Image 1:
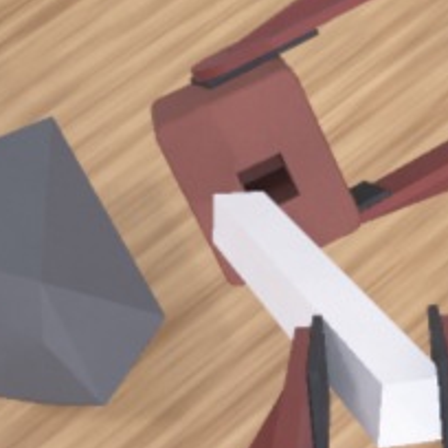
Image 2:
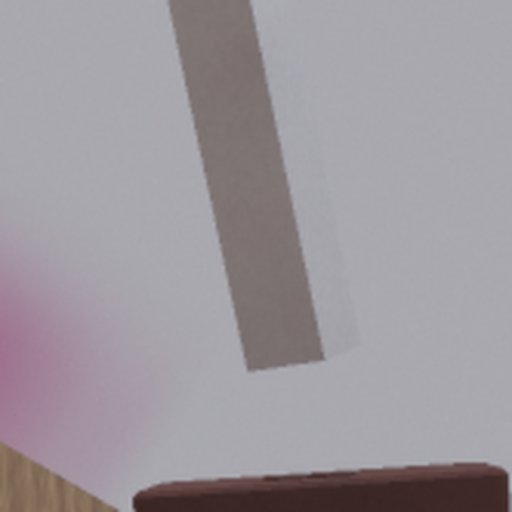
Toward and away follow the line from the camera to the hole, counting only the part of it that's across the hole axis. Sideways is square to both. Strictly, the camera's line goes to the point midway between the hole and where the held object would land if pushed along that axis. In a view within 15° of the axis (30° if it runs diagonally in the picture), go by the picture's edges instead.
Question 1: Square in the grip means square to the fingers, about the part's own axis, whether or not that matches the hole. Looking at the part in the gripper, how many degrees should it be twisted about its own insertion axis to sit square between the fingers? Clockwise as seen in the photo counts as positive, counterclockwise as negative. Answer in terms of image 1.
-9°

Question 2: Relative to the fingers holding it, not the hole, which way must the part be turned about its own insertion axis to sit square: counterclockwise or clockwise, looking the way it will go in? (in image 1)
Counterclockwise

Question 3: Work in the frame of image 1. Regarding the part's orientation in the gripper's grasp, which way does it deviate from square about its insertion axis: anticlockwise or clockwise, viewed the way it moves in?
Clockwise

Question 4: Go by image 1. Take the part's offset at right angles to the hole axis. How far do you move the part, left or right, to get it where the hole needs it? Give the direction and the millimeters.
7.1 mm right

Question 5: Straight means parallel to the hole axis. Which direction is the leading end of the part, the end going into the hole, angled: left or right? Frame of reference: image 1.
left

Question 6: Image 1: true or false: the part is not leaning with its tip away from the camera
true

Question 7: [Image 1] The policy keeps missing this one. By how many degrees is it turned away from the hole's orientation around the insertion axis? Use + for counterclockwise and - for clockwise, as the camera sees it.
-26°

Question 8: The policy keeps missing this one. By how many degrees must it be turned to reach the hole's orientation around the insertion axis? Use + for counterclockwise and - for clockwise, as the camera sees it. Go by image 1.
26°
